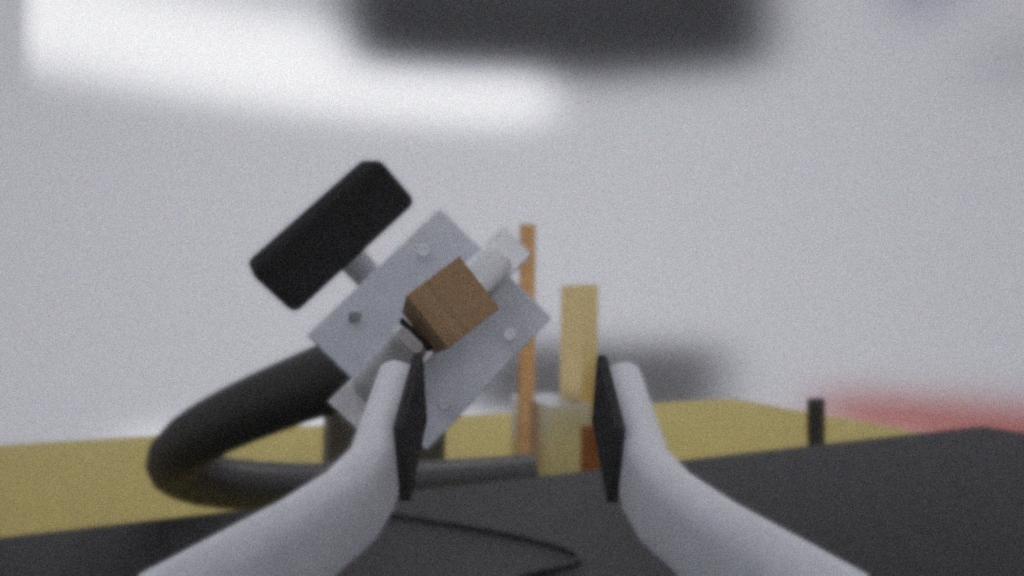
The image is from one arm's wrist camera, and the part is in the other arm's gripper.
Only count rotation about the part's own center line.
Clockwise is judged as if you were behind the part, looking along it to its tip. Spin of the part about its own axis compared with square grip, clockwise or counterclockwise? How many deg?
8° counterclockwise

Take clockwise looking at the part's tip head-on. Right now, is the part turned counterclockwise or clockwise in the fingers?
clockwise

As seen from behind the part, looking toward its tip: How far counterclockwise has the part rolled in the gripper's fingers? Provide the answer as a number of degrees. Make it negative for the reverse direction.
8
